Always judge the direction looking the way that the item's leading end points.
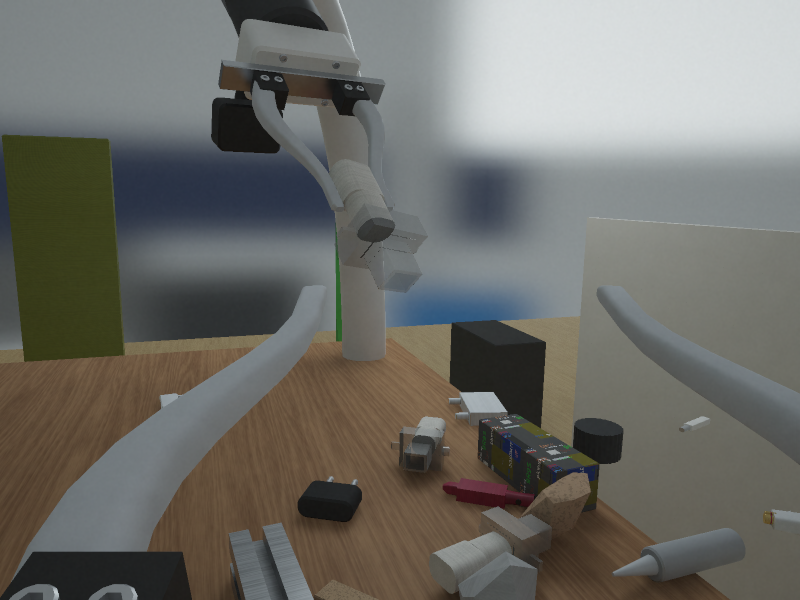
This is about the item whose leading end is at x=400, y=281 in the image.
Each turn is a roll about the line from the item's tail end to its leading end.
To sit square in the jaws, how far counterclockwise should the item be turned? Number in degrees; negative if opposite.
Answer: -15
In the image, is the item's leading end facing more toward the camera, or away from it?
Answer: Toward
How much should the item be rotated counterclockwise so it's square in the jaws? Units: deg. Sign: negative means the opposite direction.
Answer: -15
